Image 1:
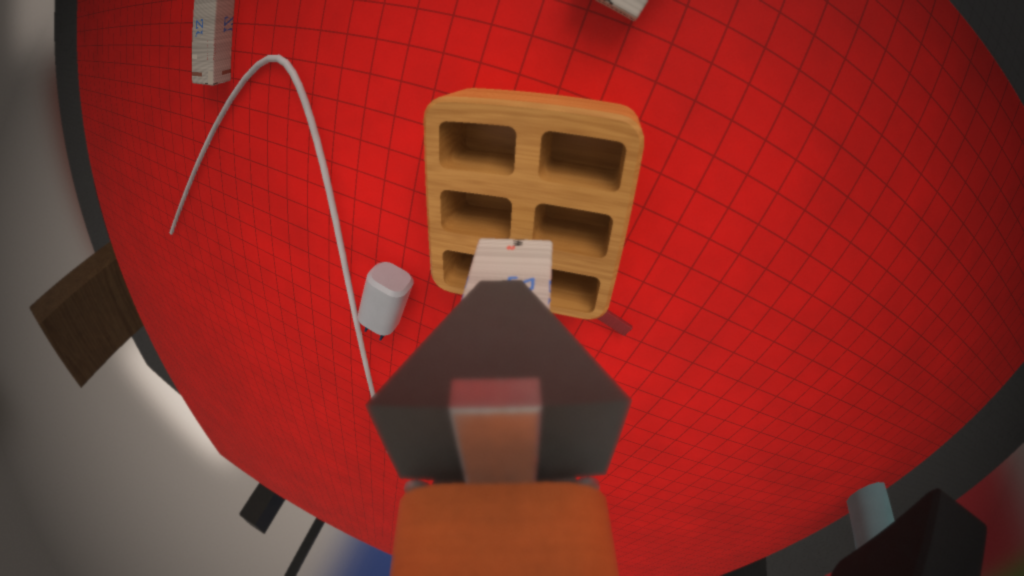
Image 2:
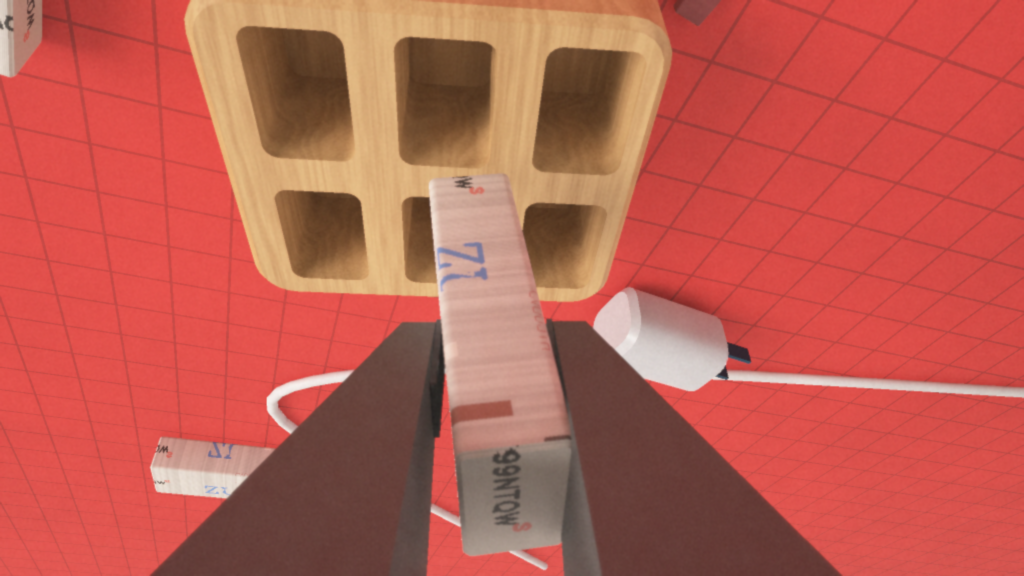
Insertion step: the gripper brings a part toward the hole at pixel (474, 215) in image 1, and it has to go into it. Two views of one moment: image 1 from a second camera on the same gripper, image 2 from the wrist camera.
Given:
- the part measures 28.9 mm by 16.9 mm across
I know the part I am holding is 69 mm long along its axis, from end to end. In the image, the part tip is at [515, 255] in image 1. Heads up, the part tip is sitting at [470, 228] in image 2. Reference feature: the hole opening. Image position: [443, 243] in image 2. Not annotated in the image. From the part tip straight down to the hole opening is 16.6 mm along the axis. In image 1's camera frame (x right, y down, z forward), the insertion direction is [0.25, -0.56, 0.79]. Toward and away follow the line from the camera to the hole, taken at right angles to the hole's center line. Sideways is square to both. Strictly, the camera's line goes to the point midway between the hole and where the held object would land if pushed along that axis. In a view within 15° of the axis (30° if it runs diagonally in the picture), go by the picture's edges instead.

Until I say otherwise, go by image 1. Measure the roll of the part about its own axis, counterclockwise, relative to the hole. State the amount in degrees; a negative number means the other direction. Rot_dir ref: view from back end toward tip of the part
4
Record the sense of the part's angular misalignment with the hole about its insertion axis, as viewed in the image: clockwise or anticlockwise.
anticlockwise
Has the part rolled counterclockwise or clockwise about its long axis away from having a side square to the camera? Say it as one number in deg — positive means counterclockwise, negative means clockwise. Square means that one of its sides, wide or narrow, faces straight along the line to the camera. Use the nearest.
9
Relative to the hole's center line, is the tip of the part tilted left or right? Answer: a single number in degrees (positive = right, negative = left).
-11
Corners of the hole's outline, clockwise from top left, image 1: [439, 188], [512, 198], [509, 242], [441, 230]
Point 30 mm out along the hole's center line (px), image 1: [448, 247]
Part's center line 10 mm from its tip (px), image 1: [513, 271]
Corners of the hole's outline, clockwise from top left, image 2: [400, 195], [486, 199], [479, 285], [405, 282]
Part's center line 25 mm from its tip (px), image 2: [483, 305]
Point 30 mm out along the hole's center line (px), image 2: [437, 336]
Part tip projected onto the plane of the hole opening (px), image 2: [472, 178]
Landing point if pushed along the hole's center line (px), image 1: [525, 237]
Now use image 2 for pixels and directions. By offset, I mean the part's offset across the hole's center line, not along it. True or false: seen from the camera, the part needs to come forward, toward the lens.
False
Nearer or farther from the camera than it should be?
nearer
